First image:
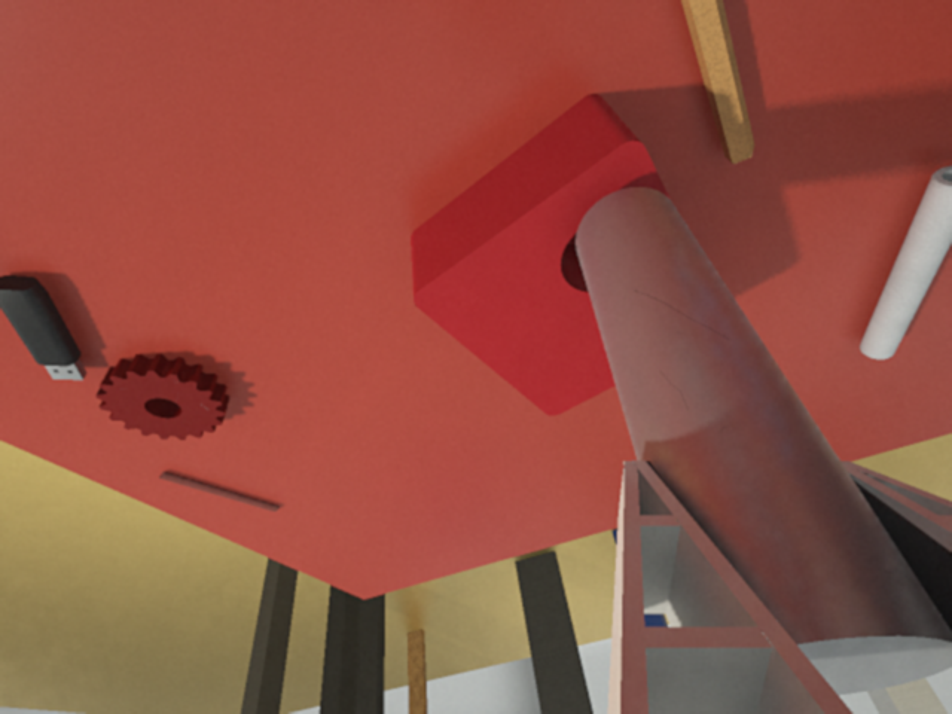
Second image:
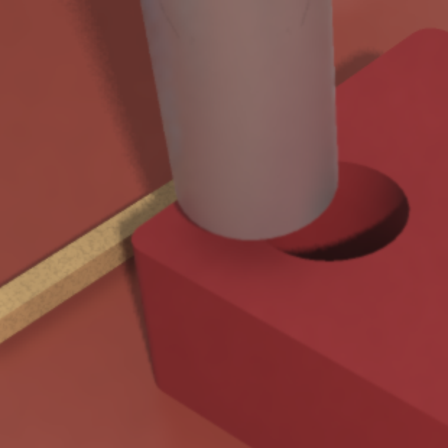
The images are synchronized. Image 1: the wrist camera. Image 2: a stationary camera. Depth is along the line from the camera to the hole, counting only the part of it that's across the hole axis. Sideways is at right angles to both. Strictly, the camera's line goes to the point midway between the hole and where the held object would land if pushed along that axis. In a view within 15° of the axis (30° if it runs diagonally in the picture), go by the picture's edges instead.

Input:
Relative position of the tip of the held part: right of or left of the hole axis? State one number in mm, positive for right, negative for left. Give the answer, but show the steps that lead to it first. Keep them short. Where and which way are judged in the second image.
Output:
Tip at [256, 179], hole at [329, 208]
Gap along the axis ≈ 9.2 mm
Pushed straight in, it lands at [259, 217]
Its miss has a component of 70.9 px left
Scale that way ≈ 5.1 px/mm
Offset = 70.9 / 5.1 = 13.9 mm
=> -13.9
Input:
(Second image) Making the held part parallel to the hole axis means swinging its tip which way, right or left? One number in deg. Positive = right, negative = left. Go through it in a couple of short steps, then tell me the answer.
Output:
Tip at [256, 179]
30 mm back along its center line: [242, 53]
If it were straight, that would be at [247, 40]
The difference has a component of 4.3 px left
At about 5.83 px/mm, that's 4.3 / 5.83 = 0.7 mm
Its tail end leans asin(0.7 / 30) = 1° that way, so its tip points right
=> -1
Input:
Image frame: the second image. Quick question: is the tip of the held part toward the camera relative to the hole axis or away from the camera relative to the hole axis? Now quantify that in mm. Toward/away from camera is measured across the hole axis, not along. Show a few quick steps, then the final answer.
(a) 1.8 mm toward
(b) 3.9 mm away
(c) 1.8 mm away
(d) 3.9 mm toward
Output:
The second image: tip at [256, 179], hole at [329, 208]
The first image: tip at [626, 235], hole at [605, 256]
Let g be the gap along the axis, d the offset away from the second image's camera, and s the offset to the right in the second image
s ≈ -13.9 mm
In the second image it looks 5.8 mm out along the axis: 0.78 g + 0.62 d + 0.02 s = 5.8
In the first image it looks 8.3 mm across the axis (right is positive): 0.72 d - 0.69 s = 8.3
Solving: g = 9.2 mm, d = -1.8 mm
=> a
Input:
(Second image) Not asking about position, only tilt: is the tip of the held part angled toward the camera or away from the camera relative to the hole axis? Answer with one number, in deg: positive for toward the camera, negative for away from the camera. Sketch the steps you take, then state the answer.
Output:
If it were straight, the held part would be seen about 53° from end-on
It's seen about 46° from end-on
Its tail end leans 53 - 46 = 7° toward the camera, so its tip points away from the camera
=> -7
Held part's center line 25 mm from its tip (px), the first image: [647, 282]
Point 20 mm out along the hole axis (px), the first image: [624, 293]
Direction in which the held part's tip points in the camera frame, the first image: [0.00, -0.69, 0.72]
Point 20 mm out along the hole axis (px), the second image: [328, 124]
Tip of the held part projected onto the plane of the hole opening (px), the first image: [616, 220]
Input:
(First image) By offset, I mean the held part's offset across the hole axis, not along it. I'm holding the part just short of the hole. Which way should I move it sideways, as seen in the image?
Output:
Left.
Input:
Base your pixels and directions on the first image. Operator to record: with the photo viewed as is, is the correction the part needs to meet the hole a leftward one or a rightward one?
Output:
Leftward
